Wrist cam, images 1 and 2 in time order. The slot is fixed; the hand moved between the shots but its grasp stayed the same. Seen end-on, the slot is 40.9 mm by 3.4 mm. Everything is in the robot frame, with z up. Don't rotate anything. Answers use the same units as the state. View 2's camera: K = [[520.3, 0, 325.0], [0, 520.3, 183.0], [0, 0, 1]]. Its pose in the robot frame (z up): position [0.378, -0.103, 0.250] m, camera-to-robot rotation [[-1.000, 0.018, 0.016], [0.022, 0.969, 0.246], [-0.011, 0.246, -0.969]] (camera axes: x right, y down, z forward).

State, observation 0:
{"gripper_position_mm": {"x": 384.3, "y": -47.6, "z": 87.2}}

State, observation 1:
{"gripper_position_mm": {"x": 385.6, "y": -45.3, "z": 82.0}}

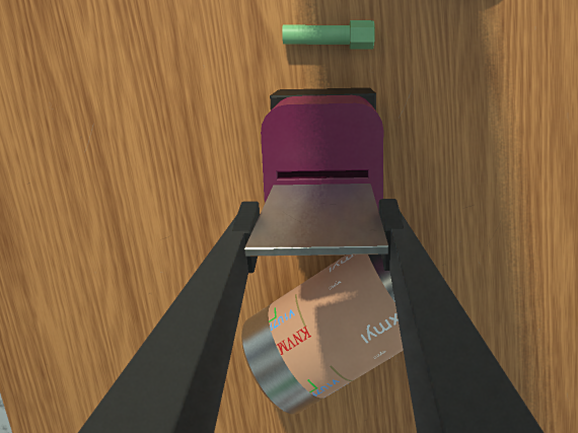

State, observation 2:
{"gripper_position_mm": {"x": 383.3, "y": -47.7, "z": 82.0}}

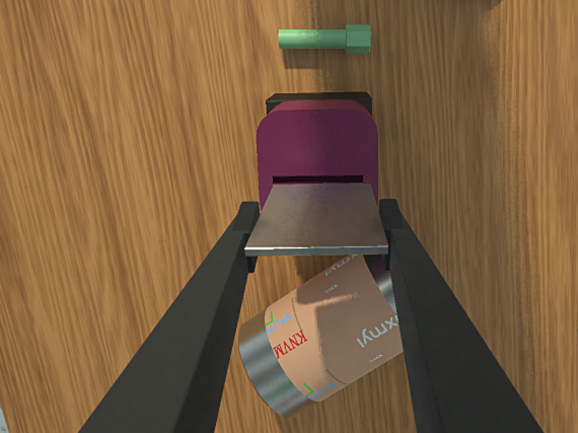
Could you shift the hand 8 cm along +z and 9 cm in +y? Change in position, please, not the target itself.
{"x": 0.0, "y": 90.0, "z": 80.0}
